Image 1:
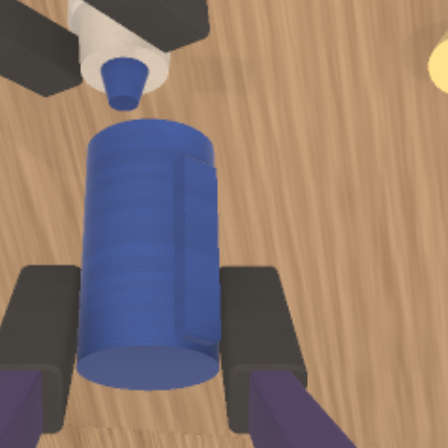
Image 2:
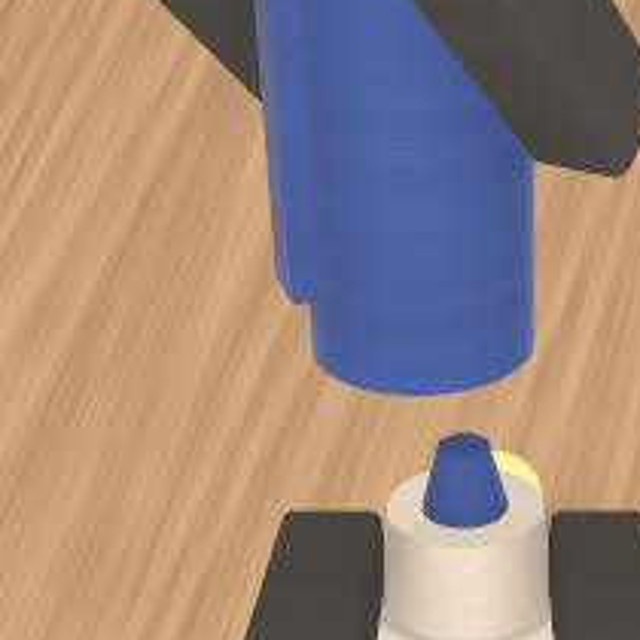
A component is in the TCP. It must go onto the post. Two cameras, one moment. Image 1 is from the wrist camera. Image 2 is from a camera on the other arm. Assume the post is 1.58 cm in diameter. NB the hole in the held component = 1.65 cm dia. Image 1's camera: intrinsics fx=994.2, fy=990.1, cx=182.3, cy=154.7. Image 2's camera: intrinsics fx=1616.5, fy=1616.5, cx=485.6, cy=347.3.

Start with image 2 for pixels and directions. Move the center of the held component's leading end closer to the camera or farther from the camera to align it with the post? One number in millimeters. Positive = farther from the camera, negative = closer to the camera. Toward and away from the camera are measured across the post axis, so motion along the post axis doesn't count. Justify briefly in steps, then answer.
Image 2: leading end at (423, 345), post at (463, 445)
Image 1: leading end at (150, 151), post at (123, 103)
Let g be the gap along the axis, d the offset away from image 2's camera, and s the offset to the right in image 2
s ≈ -3.2 mm
In image 2 it looks 8.9 mm out along the axis: 0.87 g + 0.49 d + 0.01 s = 8.9
In image 1 it looks 4.4 mm across the axis (right is positive): 0.62 d - 0.78 s = 4.4
Solving: g = 8.5 mm, d = 3.1 mm
Answer: -3.1

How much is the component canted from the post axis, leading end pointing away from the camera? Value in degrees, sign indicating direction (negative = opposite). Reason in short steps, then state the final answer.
Leading end at (423, 345)
30 mm back along its center line: (411, 7)
If it were straight, that would be at (411, 7)
The difference has a component of 0.0 px closer to the camera
At about 3.13 px/mm, that's 0.0 / 3.13 = 0.0 mm
Its rear end leans asin(0.0 / 30) = 0° that way
Answer: 0
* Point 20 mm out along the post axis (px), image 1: (120, 216)
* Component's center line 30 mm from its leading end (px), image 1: (148, 336)
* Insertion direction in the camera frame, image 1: [-0.01, -0.86, 0.51]
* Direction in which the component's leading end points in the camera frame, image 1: [-0.01, -0.86, 0.51]
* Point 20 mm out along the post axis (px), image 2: (458, 236)
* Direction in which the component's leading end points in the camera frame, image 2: [0.02, 0.90, 0.44]
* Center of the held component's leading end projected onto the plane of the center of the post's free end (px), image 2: (426, 430)
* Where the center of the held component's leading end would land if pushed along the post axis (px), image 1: (151, 105)

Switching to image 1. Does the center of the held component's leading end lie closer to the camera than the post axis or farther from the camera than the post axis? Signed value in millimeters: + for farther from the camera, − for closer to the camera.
0.4
